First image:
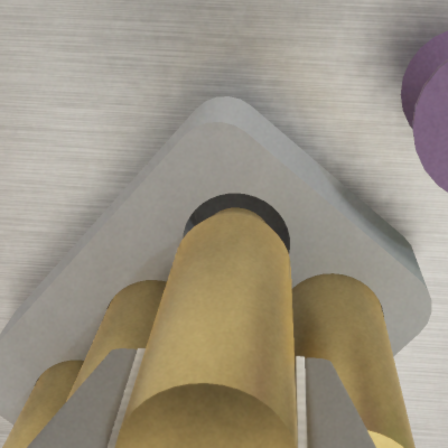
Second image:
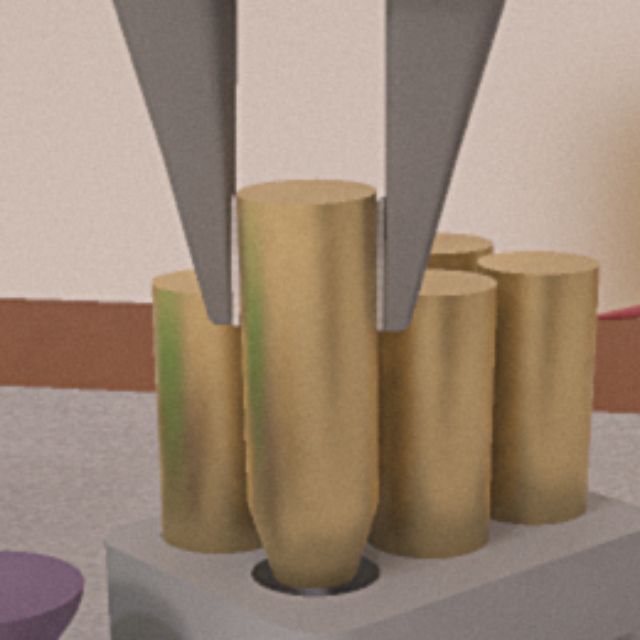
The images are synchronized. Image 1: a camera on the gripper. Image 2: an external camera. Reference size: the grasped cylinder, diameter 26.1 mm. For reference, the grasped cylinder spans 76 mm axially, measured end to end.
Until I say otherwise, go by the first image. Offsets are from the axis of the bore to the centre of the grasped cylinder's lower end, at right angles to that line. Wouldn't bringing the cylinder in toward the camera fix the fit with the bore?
No
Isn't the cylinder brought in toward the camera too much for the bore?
Yes
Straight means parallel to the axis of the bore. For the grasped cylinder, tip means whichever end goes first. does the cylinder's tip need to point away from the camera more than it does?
no
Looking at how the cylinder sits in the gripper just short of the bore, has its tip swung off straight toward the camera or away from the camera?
Its tip has swung 2° away from the camera.
